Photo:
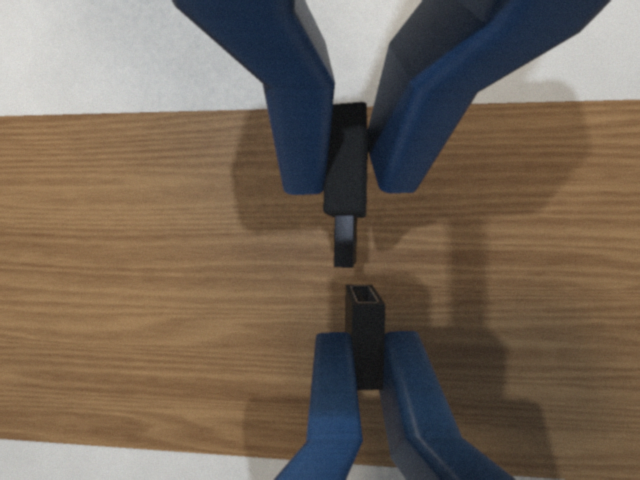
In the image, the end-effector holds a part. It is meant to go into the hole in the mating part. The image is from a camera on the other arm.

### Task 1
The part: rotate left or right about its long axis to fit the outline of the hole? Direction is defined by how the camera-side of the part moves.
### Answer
right

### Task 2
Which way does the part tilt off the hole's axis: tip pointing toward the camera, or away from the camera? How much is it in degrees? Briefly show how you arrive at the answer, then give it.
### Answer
If it were straight, the part would be seen about 76° from end-on
It's seen about 83° from end-on
Its tail end leans 83 - 76 = 7° away from the camera, so its tip points toward the camera
Answer: toward, 7°

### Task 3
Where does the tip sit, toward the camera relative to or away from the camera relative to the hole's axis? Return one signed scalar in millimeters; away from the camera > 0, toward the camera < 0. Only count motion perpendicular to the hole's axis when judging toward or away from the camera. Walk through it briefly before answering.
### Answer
Tip at (345,264), hole at (363,293)
Gap along the axis ≈ 10.3 mm
Pushed straight in, it lands at (345,304)
Its miss has a component of 11.8 px toward the camera
Scale that way ≈ 1.39 px/mm
Offset = 11.8 / 1.39 = 8.5 mm
Answer: -8.5

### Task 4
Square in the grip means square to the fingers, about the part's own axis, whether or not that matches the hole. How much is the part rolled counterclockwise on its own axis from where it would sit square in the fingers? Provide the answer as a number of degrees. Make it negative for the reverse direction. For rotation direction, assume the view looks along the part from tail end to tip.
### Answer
-17
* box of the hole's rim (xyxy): [351, 286, 377, 302]
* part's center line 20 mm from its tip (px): (347,183)
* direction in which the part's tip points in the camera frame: [-0.02, 1.00, 0.03]
